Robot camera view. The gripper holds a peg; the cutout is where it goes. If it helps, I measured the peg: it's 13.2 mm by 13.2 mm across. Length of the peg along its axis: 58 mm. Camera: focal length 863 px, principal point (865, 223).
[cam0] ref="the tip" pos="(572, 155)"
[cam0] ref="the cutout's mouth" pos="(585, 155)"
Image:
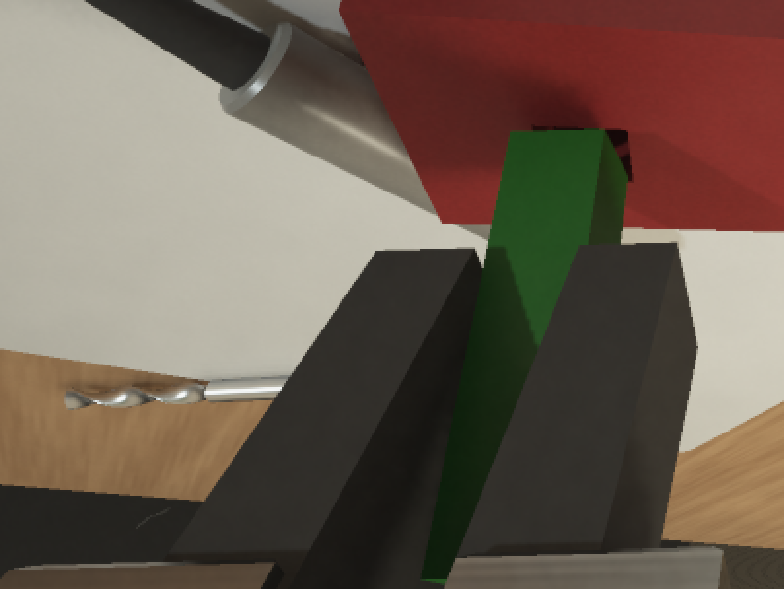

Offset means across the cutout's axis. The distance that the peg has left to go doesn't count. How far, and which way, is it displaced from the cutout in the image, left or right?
2 mm left

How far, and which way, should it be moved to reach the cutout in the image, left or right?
2 mm right

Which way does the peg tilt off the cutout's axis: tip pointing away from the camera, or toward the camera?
Toward

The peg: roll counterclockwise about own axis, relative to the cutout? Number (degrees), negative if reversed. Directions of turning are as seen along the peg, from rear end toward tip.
10

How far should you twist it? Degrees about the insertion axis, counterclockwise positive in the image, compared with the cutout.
-10

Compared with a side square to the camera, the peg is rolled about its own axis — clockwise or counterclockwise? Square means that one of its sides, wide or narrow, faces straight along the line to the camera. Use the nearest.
Counterclockwise

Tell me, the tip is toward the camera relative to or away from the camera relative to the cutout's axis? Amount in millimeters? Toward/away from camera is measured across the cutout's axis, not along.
4 mm toward

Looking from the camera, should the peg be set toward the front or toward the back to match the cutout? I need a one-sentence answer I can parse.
It should be set toward the back.

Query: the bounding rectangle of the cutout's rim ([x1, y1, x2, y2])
[531, 125, 633, 181]

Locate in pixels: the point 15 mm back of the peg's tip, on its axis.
(557, 247)

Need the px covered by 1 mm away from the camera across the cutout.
3.8

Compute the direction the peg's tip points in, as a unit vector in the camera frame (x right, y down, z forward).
[-0.02, -0.89, 0.46]

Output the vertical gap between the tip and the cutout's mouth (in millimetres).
3

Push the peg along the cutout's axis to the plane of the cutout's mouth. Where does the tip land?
(574, 138)

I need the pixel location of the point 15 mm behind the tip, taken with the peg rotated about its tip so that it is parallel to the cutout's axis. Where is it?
(559, 243)

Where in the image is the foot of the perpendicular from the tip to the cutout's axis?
(583, 172)
